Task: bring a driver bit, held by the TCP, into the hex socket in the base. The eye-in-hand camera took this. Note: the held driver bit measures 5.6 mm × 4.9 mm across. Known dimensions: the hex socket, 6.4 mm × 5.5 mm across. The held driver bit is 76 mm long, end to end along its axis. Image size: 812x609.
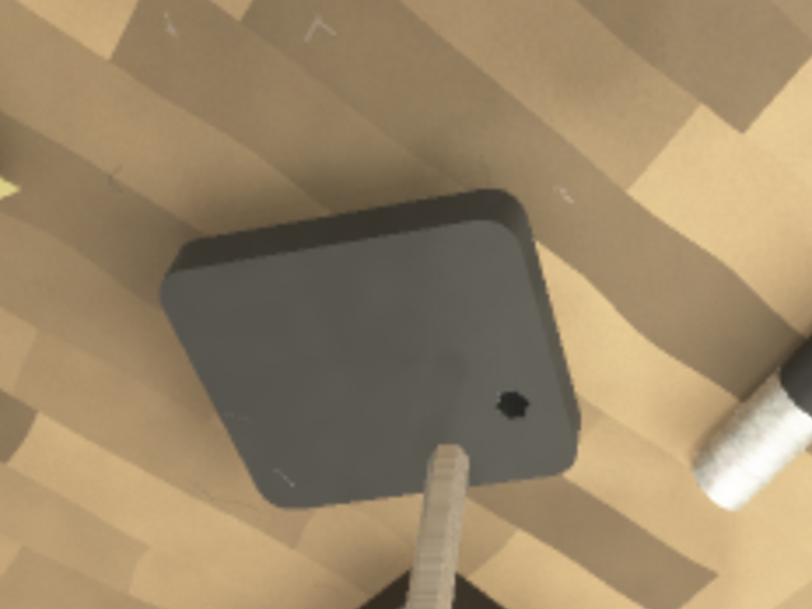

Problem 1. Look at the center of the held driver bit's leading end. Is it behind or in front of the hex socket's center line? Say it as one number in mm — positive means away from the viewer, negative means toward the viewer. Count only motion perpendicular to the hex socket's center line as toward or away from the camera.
-29
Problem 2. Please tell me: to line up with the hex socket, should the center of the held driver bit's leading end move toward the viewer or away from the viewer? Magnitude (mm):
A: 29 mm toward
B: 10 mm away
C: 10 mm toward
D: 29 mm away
D
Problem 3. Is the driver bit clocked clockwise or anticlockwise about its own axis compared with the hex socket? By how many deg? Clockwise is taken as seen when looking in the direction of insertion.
Can't tell exactly from this view: probably between 22.0 deg clockwise and 11.0 deg anticlockwise. I'd look again from closer, or from another side.
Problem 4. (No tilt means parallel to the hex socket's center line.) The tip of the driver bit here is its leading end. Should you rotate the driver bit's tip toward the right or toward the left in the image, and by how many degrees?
Toward the right, 3.0°
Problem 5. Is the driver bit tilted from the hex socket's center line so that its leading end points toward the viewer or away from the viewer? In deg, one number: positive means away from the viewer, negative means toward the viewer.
2.0
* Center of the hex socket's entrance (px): (512, 405)
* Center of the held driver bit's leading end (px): (449, 457)
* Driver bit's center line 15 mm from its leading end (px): (440, 525)
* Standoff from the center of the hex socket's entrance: 56 mm
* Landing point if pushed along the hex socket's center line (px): (495, 255)
